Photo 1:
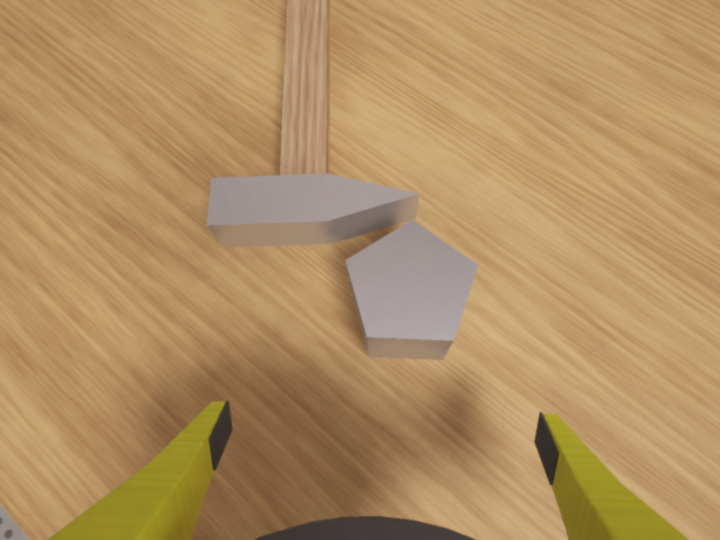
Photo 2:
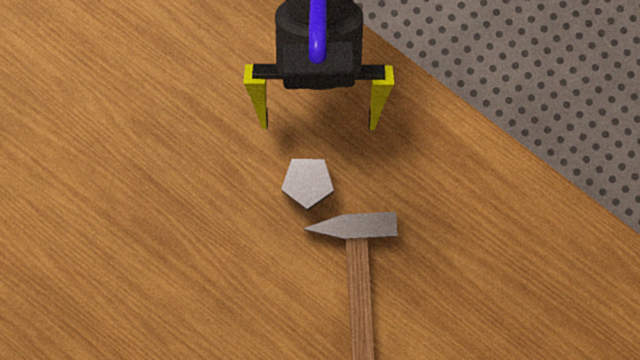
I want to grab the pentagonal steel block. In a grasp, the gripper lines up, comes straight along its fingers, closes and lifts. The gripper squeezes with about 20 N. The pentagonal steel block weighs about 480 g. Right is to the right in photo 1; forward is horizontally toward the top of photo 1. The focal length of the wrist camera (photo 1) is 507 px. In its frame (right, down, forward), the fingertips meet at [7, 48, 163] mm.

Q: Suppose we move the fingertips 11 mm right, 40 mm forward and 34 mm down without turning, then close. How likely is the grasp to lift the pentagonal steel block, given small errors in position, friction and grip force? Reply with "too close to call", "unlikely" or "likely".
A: likely

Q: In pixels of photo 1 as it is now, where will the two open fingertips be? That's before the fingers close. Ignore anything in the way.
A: [287, 323] and [527, 330]

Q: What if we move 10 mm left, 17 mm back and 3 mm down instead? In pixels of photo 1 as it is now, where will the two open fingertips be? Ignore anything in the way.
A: [196, 472] and [506, 486]

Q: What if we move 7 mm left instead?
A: [210, 415] and [515, 426]

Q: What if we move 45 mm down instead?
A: [260, 426] and [504, 436]
